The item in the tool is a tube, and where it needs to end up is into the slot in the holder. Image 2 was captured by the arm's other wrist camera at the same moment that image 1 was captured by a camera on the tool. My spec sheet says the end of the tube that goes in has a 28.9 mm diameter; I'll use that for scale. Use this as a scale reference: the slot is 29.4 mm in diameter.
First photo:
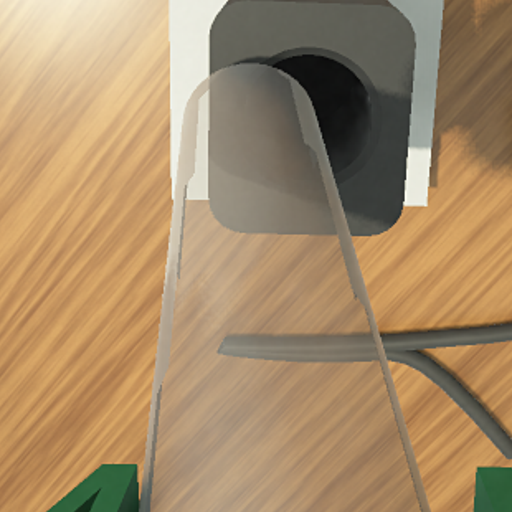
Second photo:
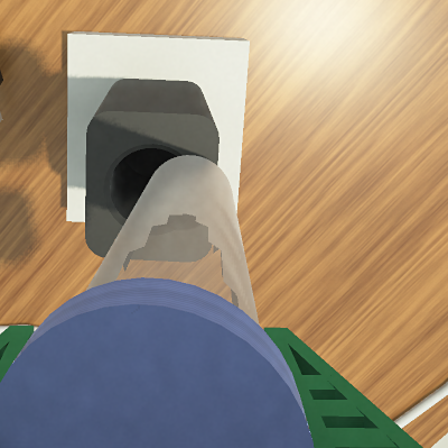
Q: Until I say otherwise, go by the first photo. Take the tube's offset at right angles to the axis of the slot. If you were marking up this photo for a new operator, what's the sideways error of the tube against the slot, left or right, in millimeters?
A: Left, 12.9 mm
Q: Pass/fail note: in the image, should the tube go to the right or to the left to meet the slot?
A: To the right
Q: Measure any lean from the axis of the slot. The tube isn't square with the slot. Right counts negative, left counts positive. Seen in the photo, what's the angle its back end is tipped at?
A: -5°
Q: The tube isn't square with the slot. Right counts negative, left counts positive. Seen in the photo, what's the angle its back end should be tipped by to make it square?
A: 5°
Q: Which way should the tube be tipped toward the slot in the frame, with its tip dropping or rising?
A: dropping
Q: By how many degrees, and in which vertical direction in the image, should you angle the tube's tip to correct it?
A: 8° down
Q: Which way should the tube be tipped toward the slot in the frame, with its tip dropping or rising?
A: dropping
